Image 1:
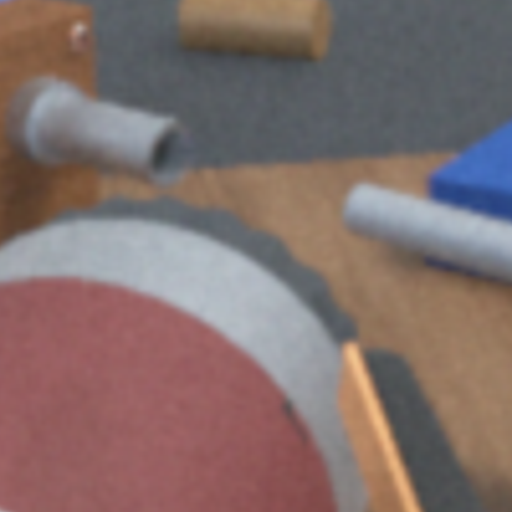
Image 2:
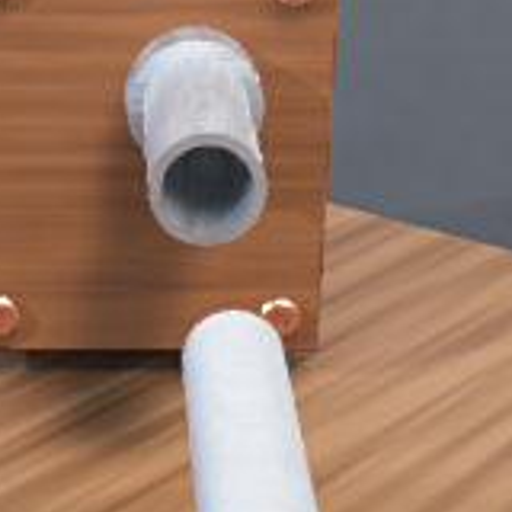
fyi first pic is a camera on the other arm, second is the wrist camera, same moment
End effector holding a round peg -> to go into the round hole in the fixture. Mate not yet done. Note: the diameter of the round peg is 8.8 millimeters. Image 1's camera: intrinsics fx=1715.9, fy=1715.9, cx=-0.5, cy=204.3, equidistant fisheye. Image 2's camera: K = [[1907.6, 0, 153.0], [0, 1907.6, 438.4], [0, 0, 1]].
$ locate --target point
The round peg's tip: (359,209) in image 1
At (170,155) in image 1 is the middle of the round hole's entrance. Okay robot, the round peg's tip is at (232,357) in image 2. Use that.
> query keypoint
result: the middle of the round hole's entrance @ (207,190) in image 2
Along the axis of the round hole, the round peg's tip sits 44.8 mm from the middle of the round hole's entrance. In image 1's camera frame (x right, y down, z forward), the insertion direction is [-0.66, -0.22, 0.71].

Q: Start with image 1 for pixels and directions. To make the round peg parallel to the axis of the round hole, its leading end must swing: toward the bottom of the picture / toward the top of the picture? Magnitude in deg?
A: 0.0°

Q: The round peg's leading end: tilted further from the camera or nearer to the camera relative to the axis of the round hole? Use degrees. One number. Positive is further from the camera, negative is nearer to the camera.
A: 0.0
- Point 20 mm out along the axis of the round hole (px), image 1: (250,178)
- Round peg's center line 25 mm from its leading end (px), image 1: (479,243)
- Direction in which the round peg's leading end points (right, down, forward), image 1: [-0.66, -0.22, 0.71]
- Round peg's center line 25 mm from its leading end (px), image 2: (253,491)
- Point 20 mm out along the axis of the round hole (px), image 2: (217,256)
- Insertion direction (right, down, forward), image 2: [-0.02, -0.44, 0.90]
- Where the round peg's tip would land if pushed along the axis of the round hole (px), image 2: (207,190)
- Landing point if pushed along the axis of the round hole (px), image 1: (170,155)
